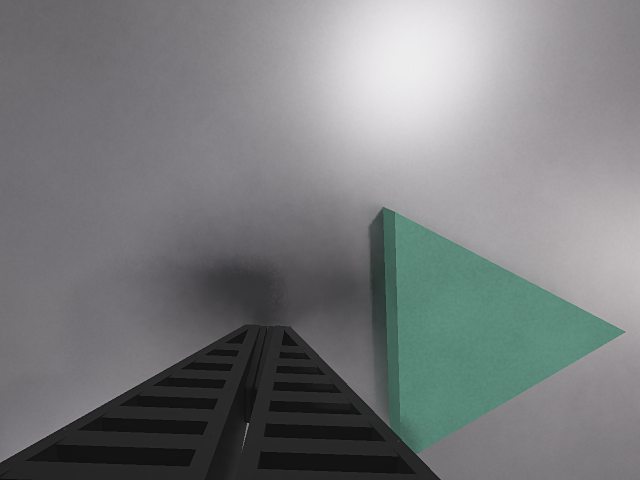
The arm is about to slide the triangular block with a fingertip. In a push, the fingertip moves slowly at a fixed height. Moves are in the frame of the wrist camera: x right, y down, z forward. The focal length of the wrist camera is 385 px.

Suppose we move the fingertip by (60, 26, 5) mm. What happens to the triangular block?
It slides, and turns counterclockwise by about 50° (seen from above).

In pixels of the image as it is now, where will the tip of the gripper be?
(490, 431)

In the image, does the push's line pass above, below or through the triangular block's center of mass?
Below it

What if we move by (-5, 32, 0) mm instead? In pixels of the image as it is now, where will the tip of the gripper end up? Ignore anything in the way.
(247, 463)
